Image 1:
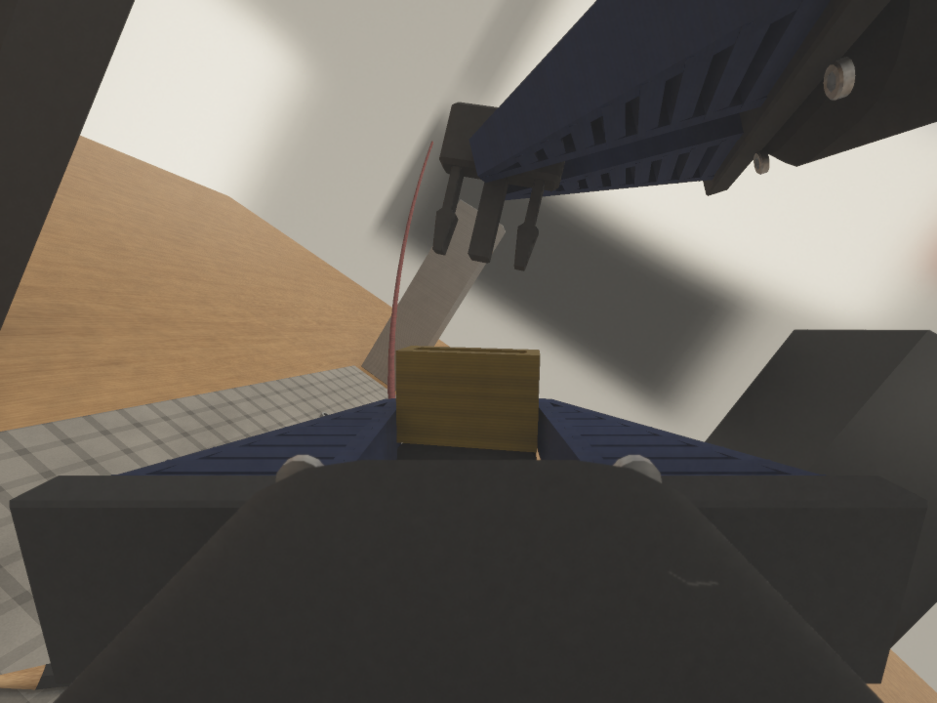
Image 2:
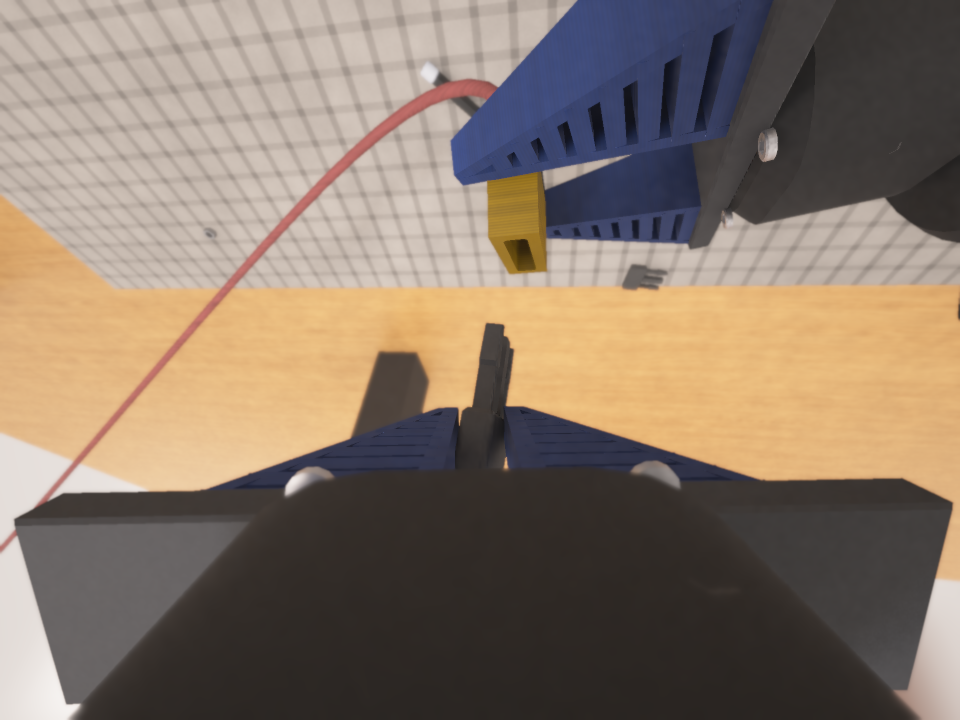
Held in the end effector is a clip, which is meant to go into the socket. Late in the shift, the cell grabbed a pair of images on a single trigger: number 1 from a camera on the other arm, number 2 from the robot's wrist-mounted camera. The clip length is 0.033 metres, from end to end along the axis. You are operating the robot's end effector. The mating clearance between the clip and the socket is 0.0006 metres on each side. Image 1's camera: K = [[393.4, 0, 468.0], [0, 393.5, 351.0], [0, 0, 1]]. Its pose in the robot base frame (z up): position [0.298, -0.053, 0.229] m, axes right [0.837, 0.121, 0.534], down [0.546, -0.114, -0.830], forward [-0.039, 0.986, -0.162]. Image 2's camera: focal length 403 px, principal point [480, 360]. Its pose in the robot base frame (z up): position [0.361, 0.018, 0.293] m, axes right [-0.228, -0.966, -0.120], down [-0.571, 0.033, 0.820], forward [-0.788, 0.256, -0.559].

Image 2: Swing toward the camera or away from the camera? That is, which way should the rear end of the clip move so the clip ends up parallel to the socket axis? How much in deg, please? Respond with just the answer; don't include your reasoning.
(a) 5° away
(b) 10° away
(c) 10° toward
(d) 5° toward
b

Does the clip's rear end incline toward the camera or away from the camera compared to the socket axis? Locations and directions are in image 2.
Toward

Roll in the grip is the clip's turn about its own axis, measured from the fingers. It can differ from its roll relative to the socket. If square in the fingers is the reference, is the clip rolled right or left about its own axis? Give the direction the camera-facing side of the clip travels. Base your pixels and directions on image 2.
Left

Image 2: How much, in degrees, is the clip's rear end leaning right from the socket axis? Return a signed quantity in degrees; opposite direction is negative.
-9

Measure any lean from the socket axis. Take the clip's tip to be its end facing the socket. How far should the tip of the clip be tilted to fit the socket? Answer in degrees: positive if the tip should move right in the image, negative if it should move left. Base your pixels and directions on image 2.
-9°

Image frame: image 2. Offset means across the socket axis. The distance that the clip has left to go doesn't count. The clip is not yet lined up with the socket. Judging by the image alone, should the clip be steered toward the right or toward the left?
Toward the right
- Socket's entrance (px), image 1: [469, 350]
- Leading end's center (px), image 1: [478, 260]
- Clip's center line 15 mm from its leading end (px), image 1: [493, 195]
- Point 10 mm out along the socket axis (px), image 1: [470, 304]
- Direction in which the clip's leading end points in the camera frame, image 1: [-0.23, 0.97, 0.01]
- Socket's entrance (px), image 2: [521, 257]
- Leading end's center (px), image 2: [501, 337]
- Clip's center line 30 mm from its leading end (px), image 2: [482, 461]
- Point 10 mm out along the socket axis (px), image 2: [522, 296]
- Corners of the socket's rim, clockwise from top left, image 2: [502, 240], [527, 238], [536, 269], [517, 271]
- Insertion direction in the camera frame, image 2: [-0.02, -1.00, 0.06]
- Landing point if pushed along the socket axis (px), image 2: [499, 257]
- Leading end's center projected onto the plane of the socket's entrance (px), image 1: [477, 347]

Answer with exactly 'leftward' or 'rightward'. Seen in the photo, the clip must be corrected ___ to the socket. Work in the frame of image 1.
leftward

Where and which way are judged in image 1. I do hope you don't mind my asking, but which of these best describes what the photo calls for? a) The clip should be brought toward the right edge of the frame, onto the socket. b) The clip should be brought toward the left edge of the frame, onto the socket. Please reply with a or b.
b
